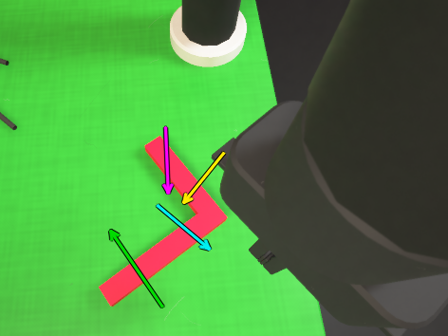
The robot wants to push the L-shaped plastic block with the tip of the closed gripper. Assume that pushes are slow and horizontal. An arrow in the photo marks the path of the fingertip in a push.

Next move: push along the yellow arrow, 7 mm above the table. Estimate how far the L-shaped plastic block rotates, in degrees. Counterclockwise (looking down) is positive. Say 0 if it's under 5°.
0

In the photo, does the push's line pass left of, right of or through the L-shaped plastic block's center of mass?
Through it

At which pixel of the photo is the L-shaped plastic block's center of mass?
(170, 219)
